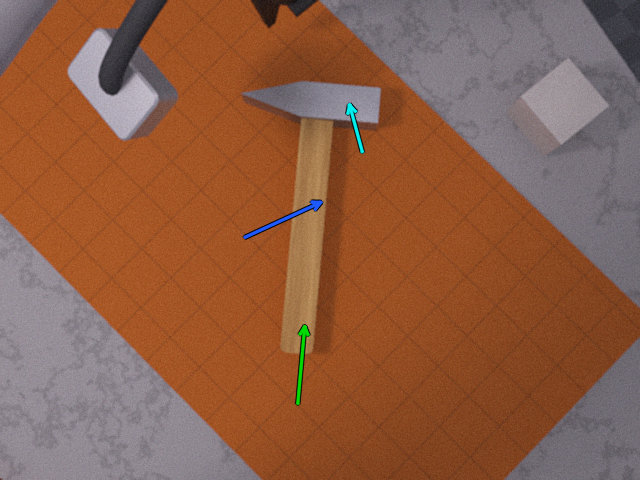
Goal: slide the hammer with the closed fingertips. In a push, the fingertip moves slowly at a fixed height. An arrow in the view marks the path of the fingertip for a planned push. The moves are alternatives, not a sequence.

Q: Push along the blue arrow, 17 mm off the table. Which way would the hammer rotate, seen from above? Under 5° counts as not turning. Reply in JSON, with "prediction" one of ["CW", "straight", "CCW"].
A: {"prediction": "CCW"}

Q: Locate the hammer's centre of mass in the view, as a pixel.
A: [321, 118]

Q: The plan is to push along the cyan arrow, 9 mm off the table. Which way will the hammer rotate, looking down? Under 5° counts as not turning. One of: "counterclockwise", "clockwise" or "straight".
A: counterclockwise
